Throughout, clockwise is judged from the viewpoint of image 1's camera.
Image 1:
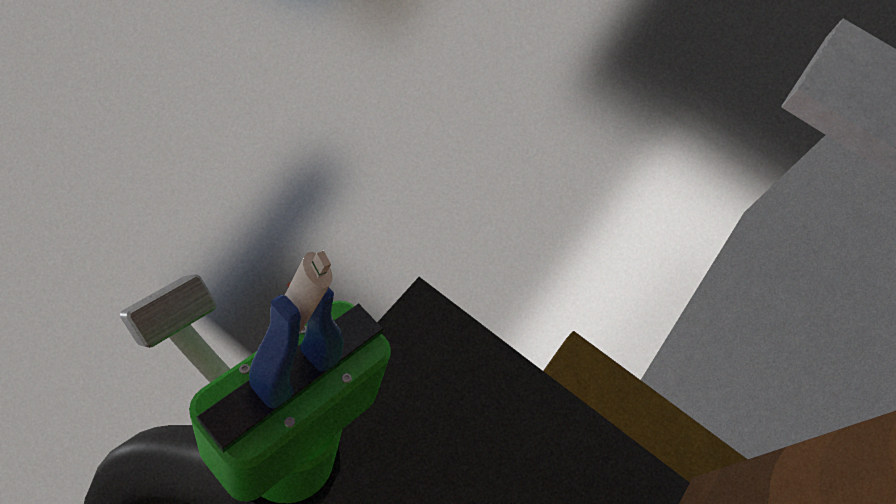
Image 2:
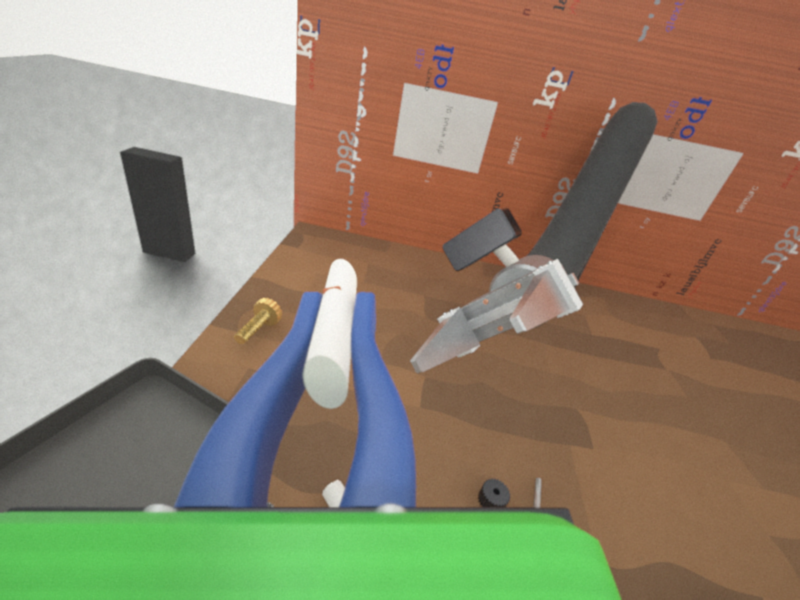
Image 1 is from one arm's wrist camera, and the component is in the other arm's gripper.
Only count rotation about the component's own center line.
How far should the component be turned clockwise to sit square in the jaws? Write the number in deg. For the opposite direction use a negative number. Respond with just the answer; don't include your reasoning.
-11
